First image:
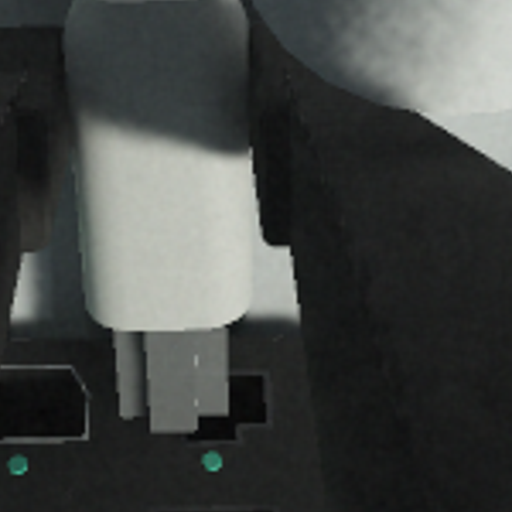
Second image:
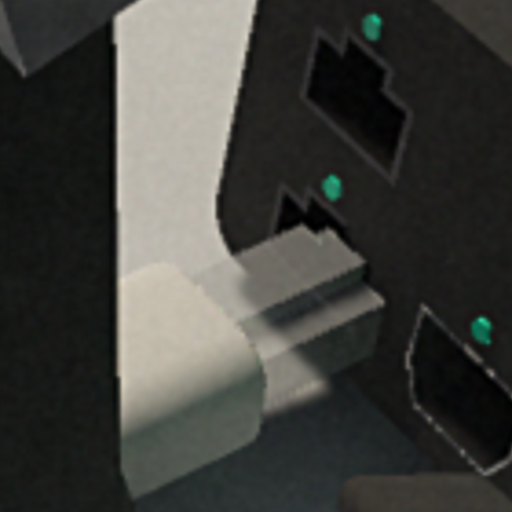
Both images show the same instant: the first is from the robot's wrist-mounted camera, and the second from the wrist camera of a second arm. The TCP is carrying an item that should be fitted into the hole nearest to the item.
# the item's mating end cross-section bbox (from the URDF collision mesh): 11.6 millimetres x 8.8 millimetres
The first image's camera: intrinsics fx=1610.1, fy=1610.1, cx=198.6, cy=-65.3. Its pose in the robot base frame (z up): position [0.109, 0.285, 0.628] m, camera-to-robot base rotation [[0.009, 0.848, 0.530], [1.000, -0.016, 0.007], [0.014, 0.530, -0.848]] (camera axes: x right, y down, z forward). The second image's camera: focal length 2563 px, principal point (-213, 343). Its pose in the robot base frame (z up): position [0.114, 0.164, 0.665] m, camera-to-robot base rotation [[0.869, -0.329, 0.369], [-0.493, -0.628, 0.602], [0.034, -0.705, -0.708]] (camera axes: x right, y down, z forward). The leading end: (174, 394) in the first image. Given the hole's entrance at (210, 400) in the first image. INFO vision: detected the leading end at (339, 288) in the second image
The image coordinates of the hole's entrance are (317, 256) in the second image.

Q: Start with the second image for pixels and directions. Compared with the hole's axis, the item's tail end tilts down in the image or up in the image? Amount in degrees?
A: down, 2.6°
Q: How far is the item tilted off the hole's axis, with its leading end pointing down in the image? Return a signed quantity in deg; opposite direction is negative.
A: -2.6
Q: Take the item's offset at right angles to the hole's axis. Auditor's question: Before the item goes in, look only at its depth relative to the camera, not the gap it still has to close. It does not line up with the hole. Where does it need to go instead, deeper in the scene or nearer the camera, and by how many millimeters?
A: Deeper in the scene, 2.0 mm
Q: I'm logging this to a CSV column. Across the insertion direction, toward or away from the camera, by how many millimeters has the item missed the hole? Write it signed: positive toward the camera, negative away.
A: 2.0
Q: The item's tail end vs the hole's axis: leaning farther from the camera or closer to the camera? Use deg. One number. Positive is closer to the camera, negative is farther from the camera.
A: -1.4
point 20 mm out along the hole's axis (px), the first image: (209, 264)
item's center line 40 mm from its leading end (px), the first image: (158, 92)
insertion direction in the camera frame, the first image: [0.01, 0.85, 0.53]
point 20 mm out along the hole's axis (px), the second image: (138, 328)
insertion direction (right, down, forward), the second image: [0.87, -0.33, 0.37]
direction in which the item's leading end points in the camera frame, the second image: [0.86, -0.37, 0.35]
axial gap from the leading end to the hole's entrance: 0.4 mm
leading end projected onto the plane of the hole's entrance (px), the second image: (343, 286)
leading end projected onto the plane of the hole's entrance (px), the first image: (174, 397)
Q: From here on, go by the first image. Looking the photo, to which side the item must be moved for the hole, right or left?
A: Right
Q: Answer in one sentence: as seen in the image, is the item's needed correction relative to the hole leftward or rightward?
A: Its needed correction is rightward.
